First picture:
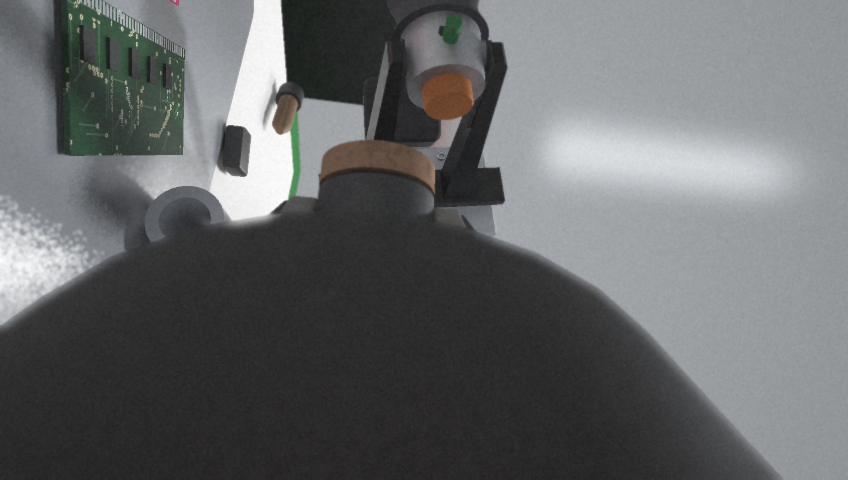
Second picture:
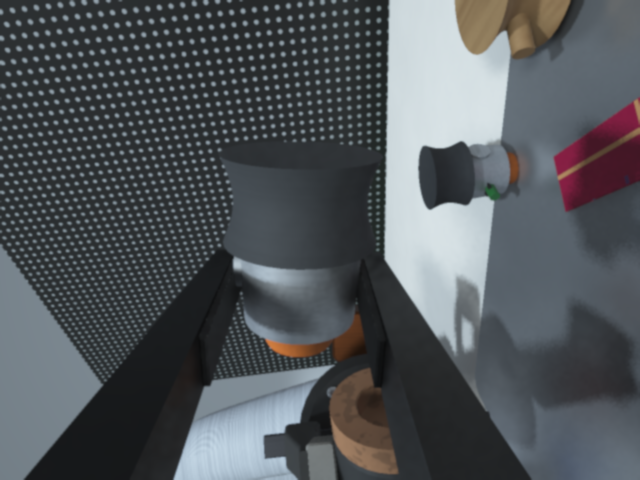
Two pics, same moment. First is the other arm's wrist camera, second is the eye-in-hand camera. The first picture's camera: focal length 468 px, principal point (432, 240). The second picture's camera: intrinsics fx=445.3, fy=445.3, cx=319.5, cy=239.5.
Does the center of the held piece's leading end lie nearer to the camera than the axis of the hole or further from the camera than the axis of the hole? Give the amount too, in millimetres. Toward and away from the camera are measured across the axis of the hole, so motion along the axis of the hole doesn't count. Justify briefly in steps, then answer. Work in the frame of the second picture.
The second picture: leading end at (299, 338), hole at (388, 402)
The first picture: leading end at (448, 107), hole at (379, 168)
Let g be the gap along the axis, d the offset away from the second picture's camera, and s the offset to the right in the second picture
s ≈ -19.6 mm
In the second picture it looks 14.3 mm out along the axis: 0.76 g + 0.65 d + 0.07 s = 14.3
In the first picture it looks 20.4 mm out along the axis: 0.9 g + 0.44 d = 20.4
Solving: g = 25.4 mm, d = -5.6 mm
Answer: Nearer, 5.6 mm
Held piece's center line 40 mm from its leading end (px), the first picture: (434, 1)
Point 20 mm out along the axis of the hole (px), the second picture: (383, 335)
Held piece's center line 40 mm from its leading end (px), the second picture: (301, 162)
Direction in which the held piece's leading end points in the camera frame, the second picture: [-0.03, 0.94, 0.35]
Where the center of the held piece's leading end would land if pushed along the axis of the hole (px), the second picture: (313, 425)
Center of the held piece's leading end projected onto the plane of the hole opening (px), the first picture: (446, 182)

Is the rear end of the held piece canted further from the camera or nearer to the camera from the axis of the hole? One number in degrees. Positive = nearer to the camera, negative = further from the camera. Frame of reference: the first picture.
0

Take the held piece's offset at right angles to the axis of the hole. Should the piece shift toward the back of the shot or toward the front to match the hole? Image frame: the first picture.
Toward the front

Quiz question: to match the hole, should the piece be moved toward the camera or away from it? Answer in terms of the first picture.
Toward it
